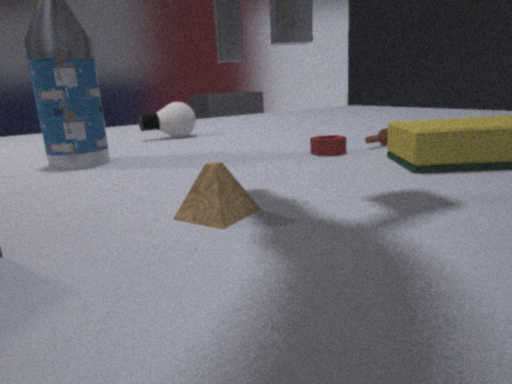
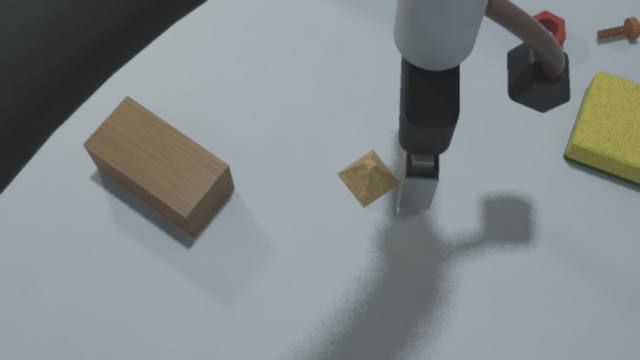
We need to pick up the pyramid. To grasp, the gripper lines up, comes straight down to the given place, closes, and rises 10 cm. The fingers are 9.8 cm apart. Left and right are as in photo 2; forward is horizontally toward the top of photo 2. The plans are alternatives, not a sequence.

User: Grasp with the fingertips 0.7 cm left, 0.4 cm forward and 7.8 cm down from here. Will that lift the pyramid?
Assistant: No

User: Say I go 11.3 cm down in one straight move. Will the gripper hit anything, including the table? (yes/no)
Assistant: yes
